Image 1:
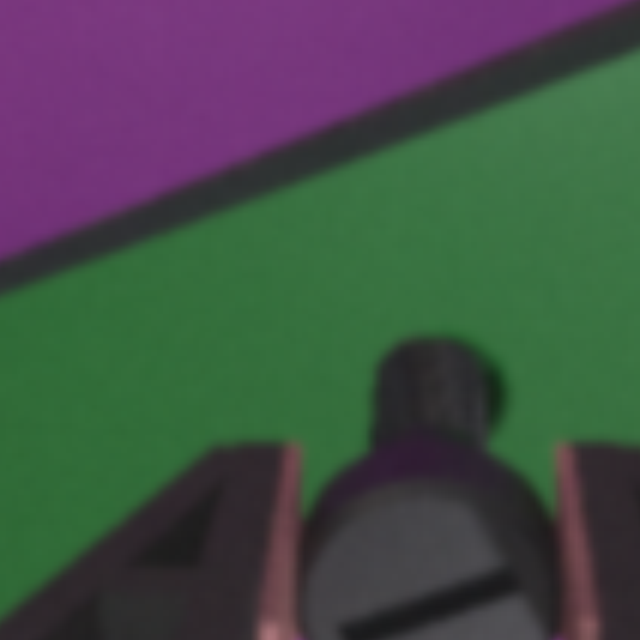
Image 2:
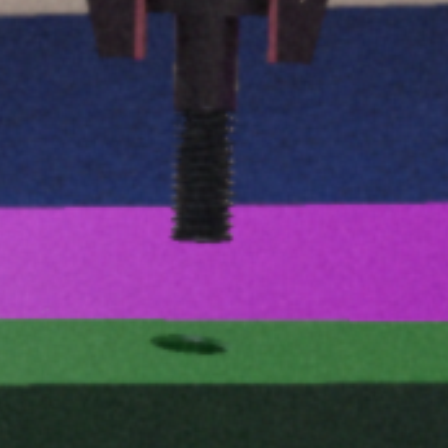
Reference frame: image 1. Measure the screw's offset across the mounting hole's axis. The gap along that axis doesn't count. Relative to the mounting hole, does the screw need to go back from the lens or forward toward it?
Back from the lens, 5.1 mm.

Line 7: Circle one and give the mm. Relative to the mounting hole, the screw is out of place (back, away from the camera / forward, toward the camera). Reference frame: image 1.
Forward, toward the camera, 5.1 mm

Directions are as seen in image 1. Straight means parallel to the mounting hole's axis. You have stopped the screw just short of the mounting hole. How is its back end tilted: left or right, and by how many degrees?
Right, 4.7°

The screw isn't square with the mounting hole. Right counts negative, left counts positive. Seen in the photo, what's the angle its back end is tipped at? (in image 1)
-4.7°

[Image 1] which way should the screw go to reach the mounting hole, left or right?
right

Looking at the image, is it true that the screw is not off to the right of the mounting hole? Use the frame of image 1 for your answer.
Yes

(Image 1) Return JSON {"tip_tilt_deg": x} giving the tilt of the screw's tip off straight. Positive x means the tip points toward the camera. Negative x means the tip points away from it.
{"tip_tilt_deg": 3.8}

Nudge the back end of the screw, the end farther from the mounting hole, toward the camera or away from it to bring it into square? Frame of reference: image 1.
Toward the camera

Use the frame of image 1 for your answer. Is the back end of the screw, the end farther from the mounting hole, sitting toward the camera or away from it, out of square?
Away from it
